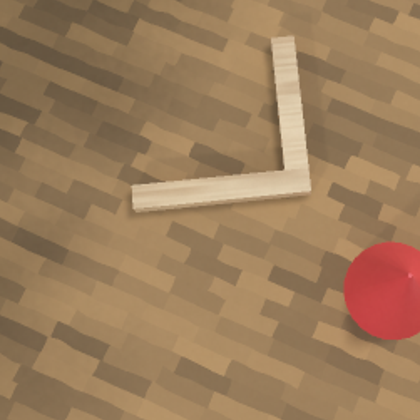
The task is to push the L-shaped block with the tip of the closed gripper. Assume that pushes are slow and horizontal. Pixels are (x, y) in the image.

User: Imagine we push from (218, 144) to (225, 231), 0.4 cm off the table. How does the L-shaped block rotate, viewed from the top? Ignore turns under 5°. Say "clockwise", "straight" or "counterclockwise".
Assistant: counterclockwise

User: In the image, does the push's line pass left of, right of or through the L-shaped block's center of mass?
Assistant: Left of it

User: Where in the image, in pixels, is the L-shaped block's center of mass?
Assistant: (252, 151)
